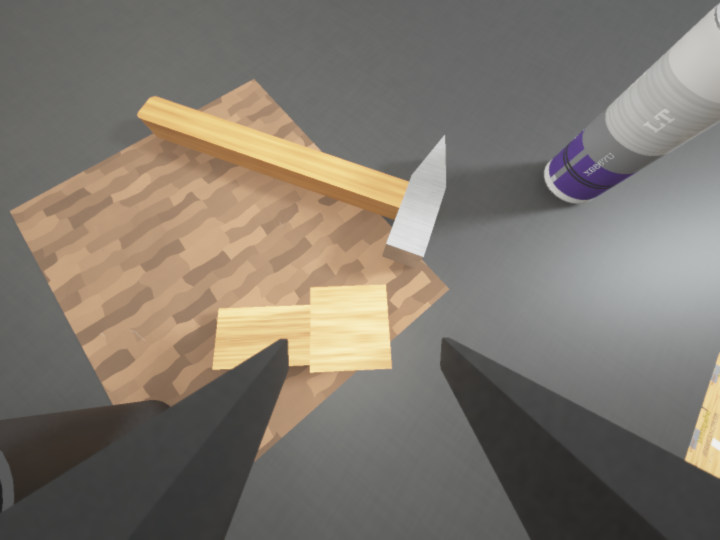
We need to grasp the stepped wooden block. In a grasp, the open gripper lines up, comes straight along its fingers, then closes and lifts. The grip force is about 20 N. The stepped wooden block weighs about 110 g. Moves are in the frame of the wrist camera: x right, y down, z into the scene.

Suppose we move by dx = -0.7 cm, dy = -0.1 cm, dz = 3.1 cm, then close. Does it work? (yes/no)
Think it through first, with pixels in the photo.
Open fingertips: [291, 335] and [414, 335]
Their height above the table: 5.4 cm
Way in: clear.
The fingers overlap it by 2.5 cm from their tips.
Width at the pads: 4.2 cm
Once gripped, the pads press on it head-on.
Weight: about 110 g
Center of mass: [330, 331]
The pads can hold that.
Answer: yes

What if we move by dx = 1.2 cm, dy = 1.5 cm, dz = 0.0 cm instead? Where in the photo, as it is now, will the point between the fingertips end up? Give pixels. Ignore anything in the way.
[390, 382]

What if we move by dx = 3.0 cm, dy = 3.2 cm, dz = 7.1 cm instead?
[403, 365]

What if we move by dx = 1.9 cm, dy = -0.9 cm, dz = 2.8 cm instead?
[395, 323]

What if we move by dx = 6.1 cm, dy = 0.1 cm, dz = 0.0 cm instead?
[491, 354]
